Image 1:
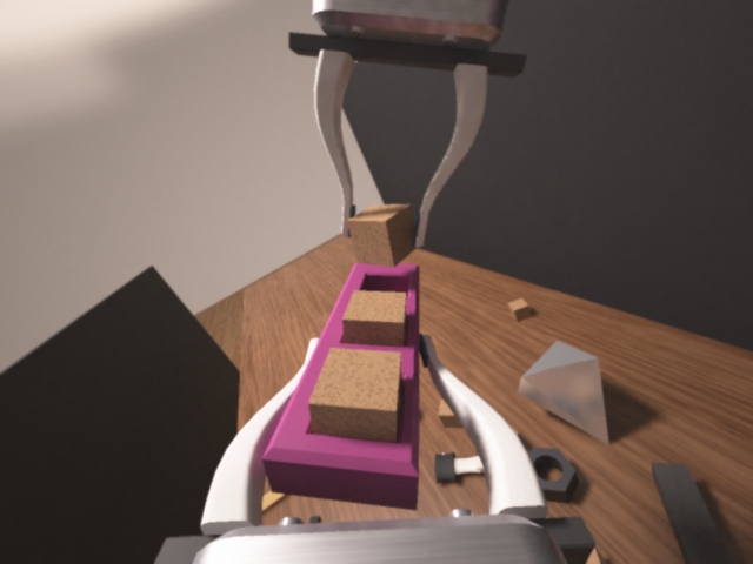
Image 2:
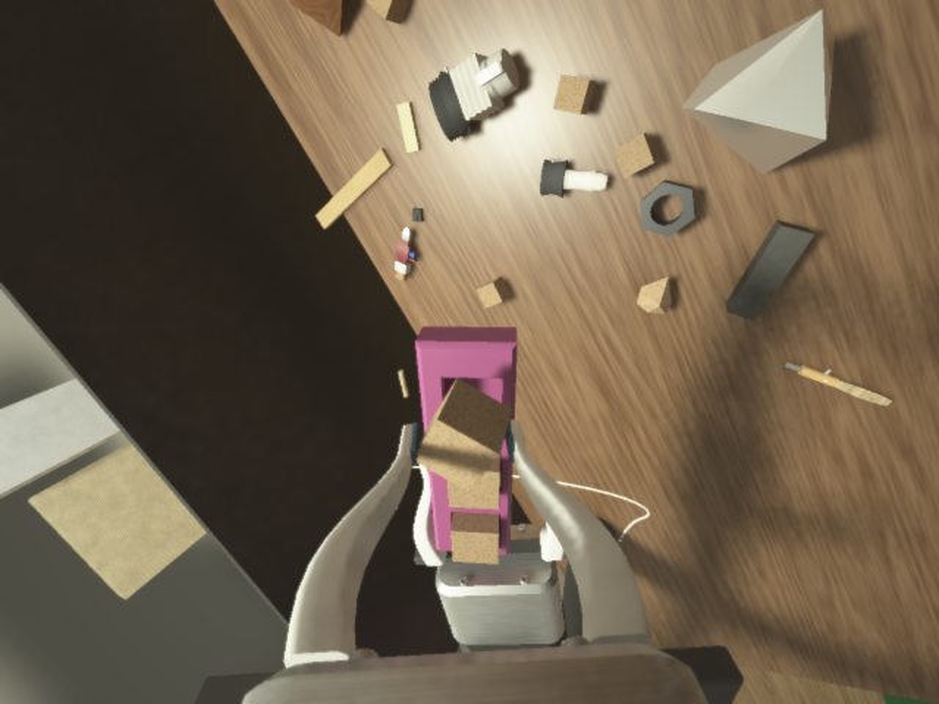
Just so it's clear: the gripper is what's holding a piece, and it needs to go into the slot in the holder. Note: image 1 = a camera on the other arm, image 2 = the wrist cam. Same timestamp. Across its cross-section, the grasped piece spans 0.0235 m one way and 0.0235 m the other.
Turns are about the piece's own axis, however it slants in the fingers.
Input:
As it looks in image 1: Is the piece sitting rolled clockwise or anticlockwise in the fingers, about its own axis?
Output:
Clockwise
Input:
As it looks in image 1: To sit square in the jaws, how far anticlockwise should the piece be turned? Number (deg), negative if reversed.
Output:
28
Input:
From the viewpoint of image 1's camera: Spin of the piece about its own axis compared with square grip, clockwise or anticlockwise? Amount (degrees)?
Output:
28° clockwise
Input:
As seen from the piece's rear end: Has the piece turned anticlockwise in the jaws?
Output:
No
